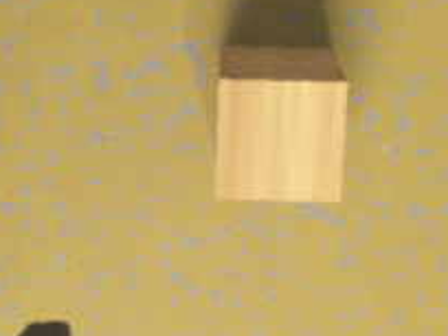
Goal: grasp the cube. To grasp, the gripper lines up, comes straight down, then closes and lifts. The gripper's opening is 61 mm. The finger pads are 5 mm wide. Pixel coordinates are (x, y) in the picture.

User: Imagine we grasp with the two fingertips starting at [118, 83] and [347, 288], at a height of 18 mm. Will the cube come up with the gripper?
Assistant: No
